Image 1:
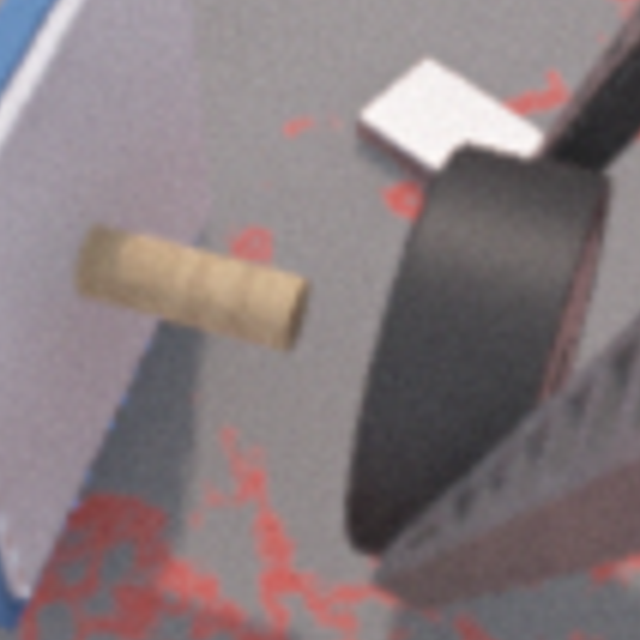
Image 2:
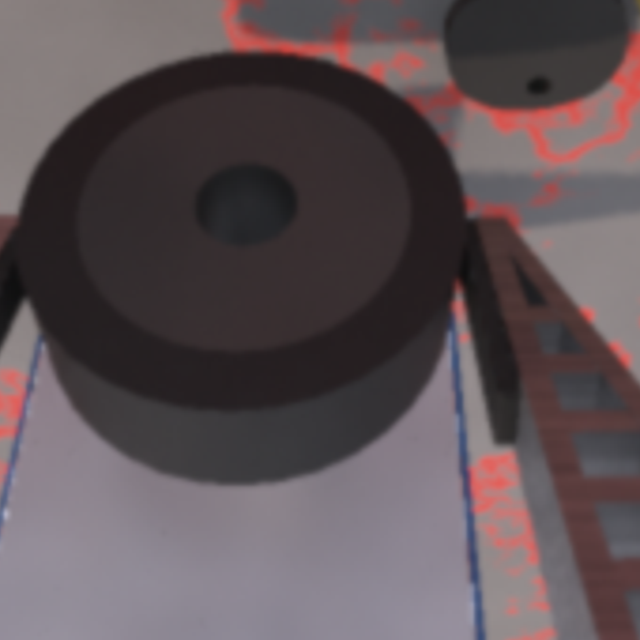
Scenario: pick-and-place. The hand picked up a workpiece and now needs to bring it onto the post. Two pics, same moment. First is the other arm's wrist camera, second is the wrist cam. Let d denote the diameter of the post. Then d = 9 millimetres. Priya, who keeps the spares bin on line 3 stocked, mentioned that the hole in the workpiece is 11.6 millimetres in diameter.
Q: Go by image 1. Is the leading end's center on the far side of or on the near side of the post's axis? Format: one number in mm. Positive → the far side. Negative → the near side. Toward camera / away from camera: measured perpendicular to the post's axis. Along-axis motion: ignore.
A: 0.0
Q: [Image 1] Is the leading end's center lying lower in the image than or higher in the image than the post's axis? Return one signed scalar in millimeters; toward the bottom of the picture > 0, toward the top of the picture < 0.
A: 0.0
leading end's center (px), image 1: [408, 345]
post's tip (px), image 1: [297, 315]
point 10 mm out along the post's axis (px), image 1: [378, 337]
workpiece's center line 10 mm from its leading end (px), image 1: [490, 367]
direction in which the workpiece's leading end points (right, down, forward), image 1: [-0.95, -0.26, 0.17]
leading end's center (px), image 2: [252, 291]
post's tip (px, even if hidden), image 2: [256, 347]
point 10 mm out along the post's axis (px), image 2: [253, 307]
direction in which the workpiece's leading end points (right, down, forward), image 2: [-0.05, 0.70, 0.71]
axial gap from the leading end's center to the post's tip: 13.7 mm
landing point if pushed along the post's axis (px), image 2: [256, 347]
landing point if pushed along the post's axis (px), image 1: [297, 315]
